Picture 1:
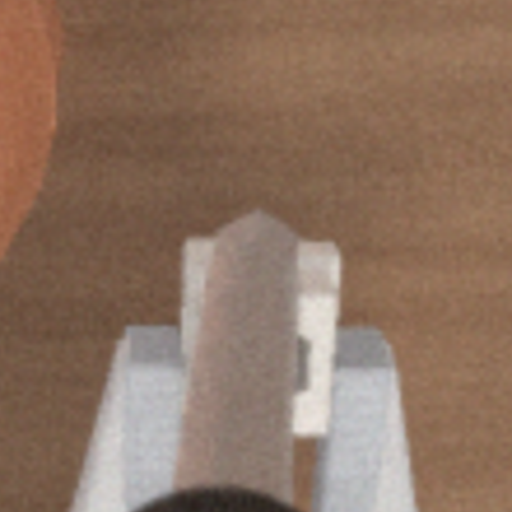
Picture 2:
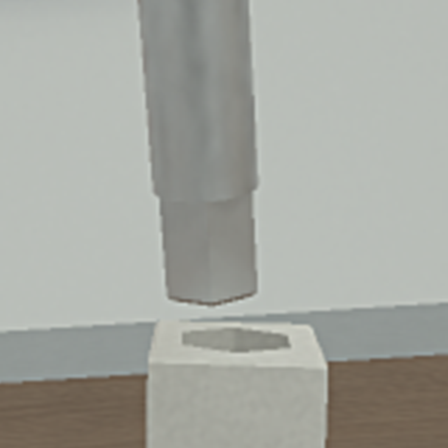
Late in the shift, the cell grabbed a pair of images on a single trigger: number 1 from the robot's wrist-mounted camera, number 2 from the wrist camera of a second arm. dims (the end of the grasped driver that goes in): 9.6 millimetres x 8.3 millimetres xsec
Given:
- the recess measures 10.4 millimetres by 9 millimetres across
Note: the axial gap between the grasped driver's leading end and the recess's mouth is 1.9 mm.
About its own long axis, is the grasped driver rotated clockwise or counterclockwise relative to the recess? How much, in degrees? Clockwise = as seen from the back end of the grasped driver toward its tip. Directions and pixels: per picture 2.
0 degrees
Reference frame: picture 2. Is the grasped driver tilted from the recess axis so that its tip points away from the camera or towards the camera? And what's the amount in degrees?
Away, 10 degrees
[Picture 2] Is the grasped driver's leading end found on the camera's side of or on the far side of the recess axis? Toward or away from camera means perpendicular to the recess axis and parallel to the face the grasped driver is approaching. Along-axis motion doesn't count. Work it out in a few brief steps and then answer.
Picture 2: tip at (212, 291), recess at (235, 339)
Picture 1: tip at (256, 252), recess at (267, 364)
Let g be the gap along the axis, d the offset away from picture 2's camera, and s the offset to the right in picture 2
s ≈ -2.2 mm
In picture 2 it looks 4.4 mm out along the axis: 0.98 g + 0.21 d = 4.4
In picture 1 it looks -11.4 mm out along the axis: 0.24 g - 0.92 d + 0.32 s = -11.4
Solving: g = 1.9 mm, d = 12.1 mm
Answer: Far side
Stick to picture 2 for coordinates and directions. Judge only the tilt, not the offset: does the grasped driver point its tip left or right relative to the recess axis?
Right
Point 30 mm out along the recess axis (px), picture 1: (288, 440)
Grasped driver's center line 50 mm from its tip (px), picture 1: (234, 460)
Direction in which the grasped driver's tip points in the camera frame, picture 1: [0.13, -0.53, 0.84]
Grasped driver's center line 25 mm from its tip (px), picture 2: (194, 21)
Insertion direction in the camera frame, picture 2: [-0.02, 0.99, 0.15]
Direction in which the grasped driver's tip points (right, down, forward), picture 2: [0.08, 0.95, 0.30]
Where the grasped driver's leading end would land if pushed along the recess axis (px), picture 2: (211, 311)
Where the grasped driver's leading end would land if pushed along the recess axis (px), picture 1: (255, 248)
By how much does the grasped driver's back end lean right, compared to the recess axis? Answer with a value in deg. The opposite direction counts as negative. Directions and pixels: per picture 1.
-5
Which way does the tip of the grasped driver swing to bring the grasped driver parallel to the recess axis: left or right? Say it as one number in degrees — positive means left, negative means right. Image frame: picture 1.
5
